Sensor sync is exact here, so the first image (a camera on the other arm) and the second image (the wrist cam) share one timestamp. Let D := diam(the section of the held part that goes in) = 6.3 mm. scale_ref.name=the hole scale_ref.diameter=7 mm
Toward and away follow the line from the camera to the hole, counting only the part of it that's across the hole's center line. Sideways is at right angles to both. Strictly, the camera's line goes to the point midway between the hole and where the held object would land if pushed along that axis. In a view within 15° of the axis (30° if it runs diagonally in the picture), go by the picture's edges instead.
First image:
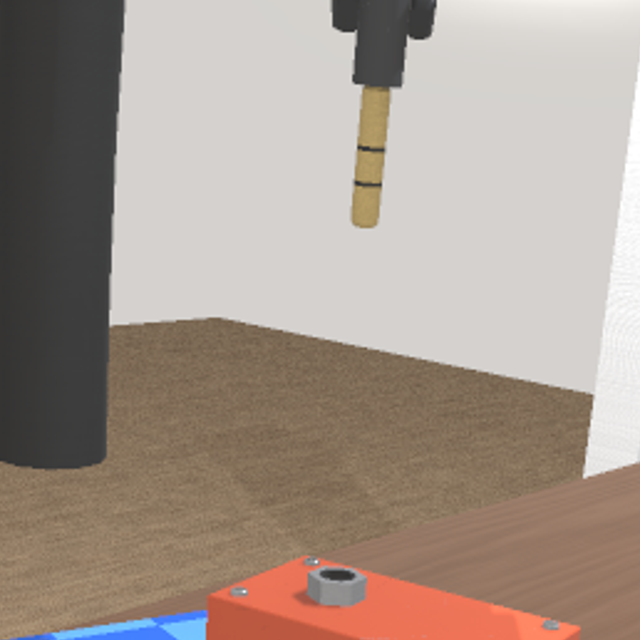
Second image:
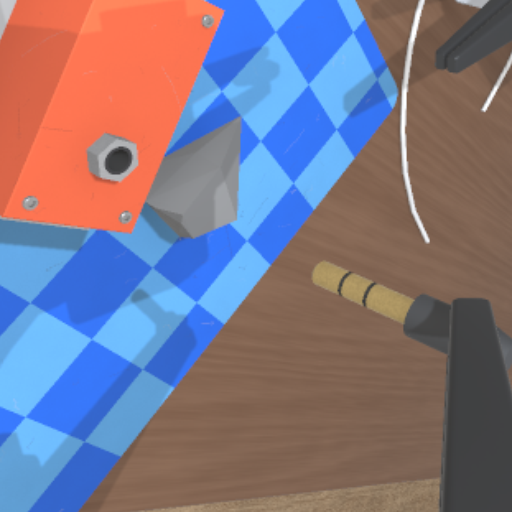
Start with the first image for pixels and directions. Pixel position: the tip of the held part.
[363, 226]
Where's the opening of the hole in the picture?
[337, 575]
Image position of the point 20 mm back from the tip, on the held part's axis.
[372, 133]
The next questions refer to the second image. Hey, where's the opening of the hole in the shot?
[118, 160]
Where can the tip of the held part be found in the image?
[317, 271]
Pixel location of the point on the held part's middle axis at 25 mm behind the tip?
[398, 307]
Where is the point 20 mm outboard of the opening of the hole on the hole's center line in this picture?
[160, 183]
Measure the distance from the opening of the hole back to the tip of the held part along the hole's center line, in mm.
83.3
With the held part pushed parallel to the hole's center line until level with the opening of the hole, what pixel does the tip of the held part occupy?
[118, 160]
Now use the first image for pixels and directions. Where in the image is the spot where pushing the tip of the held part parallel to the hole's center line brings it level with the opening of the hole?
[337, 575]
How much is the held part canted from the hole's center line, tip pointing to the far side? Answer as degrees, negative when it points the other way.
5
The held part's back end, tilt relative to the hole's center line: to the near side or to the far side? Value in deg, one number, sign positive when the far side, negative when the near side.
-5
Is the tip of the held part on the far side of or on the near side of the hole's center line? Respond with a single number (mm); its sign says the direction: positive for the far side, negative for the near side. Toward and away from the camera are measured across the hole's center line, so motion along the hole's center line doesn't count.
-0.1
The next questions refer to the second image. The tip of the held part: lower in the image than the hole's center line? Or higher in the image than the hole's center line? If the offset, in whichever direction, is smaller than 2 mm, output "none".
none
